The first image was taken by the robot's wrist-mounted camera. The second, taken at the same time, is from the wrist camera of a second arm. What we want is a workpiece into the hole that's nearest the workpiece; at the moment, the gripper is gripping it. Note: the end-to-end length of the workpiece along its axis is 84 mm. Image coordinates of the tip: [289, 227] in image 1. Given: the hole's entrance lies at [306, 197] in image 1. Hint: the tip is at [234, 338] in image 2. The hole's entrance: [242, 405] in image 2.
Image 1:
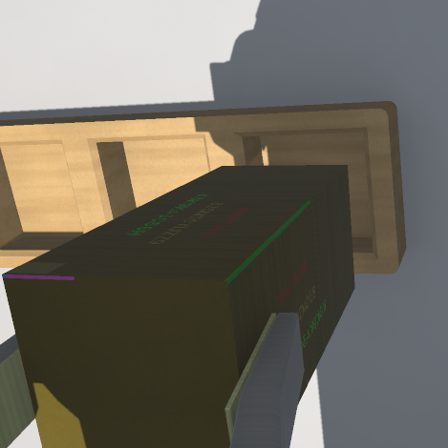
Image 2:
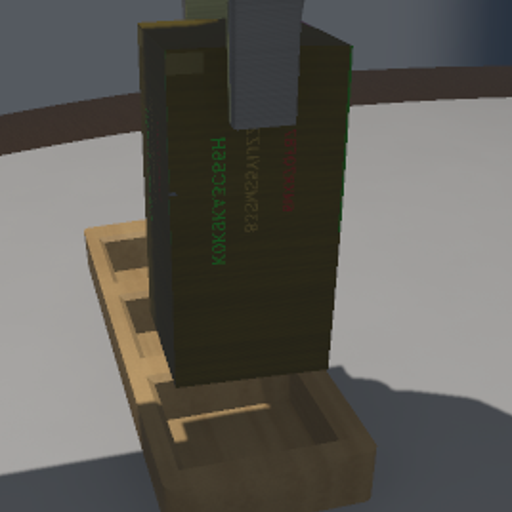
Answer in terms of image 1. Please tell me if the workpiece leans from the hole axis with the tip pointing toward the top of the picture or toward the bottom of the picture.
down

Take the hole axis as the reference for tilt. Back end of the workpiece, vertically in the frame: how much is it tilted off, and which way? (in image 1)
2°, up

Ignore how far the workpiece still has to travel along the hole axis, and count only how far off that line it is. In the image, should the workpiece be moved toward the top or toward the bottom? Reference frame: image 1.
Top

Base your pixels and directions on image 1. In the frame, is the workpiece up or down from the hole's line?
It's down from the line in the frame.

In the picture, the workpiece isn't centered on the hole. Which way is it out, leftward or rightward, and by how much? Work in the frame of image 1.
Rightward, 2.4 mm
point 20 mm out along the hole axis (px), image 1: [286, 215]
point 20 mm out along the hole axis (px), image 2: [240, 346]
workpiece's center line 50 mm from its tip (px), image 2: [236, 165]
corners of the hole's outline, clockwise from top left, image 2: [153, 378], [289, 356], [340, 435], [184, 464]
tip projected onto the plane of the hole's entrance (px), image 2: [236, 410]
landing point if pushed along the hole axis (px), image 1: [313, 203]

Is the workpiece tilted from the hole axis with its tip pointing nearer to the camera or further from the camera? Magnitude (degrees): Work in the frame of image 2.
further, 1°

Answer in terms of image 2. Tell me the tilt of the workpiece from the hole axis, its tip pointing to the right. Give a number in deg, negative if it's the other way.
-2

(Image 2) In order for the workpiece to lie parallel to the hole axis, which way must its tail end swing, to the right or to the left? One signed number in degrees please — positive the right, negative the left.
-2

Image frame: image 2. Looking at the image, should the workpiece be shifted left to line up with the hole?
No

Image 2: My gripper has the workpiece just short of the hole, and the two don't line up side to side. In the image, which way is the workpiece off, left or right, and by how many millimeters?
Left, 1.7 mm
